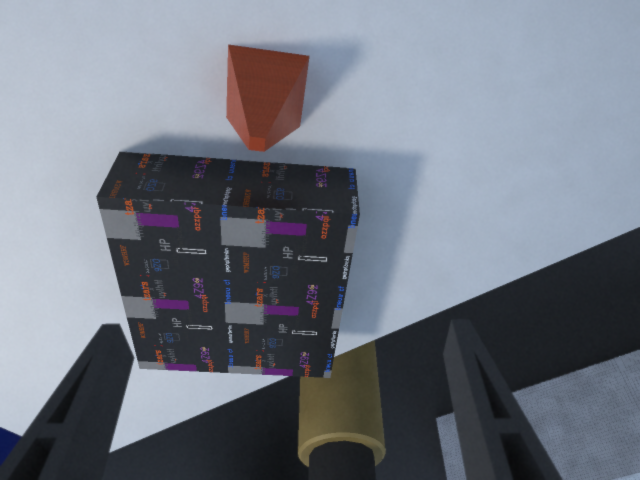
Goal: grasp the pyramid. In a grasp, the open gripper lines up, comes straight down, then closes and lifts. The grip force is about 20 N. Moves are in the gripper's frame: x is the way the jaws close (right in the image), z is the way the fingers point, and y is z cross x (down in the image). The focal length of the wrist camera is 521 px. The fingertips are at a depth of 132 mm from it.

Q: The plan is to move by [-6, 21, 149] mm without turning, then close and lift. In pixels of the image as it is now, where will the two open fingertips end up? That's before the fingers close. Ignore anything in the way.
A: [208, 120] and [373, 117]

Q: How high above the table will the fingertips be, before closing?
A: 37 mm

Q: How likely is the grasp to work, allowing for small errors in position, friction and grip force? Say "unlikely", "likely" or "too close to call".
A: likely

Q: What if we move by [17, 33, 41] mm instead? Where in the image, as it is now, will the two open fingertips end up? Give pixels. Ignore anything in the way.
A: [230, 301] and [459, 299]

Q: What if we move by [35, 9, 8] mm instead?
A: [269, 334] and [563, 330]

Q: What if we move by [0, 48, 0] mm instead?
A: [167, 433] and [424, 431]

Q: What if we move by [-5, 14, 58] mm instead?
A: [166, 231] and [396, 228]
